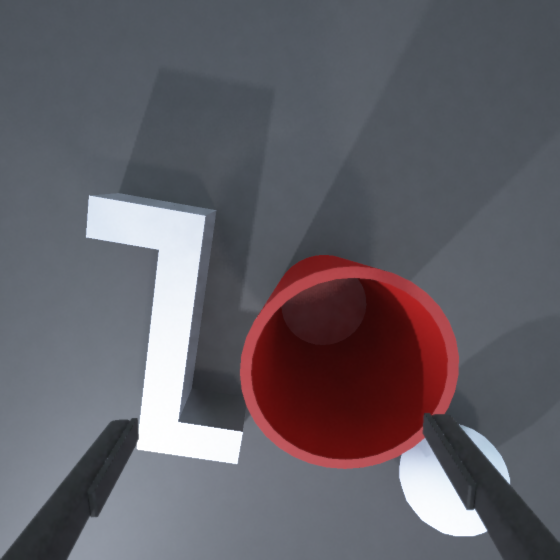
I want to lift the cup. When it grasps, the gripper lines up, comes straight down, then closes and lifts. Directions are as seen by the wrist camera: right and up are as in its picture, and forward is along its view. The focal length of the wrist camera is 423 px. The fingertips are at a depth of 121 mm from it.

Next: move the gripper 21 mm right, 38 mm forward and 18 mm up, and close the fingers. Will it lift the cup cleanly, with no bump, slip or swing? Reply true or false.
true

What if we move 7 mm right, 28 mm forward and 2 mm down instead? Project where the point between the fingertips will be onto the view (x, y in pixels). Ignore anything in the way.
(301, 404)

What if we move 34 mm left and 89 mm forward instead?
(210, 363)

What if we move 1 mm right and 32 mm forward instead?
(283, 394)

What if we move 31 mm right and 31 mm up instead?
(389, 316)

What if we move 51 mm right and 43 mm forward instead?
(411, 387)

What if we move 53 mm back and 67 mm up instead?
(281, 118)

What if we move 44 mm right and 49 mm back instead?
(539, 522)
